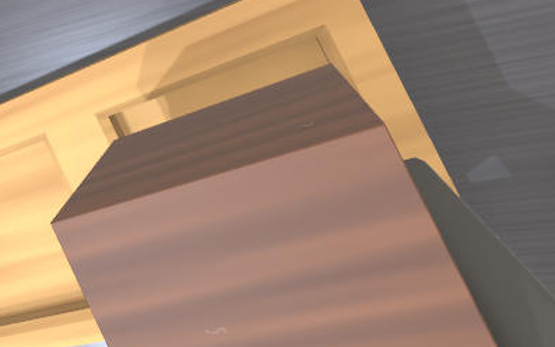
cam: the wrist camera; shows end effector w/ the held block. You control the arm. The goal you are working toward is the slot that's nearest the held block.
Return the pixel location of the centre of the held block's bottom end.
x=259, y=199
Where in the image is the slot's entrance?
x=248, y=175
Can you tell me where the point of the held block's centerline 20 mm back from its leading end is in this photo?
x=261, y=242
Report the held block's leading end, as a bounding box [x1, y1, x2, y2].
[114, 62, 437, 316]
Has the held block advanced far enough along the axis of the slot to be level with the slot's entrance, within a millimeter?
no
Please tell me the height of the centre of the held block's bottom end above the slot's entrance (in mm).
14.6
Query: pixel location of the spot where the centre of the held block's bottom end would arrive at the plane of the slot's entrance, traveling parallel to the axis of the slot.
x=258, y=176
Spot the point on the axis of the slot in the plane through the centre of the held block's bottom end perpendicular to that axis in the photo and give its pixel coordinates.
x=248, y=198
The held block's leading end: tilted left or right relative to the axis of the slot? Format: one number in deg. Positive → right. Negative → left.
0
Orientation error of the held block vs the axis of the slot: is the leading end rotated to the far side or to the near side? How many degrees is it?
0°
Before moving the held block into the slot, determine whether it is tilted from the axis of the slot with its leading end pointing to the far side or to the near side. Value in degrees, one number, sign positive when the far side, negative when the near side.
0
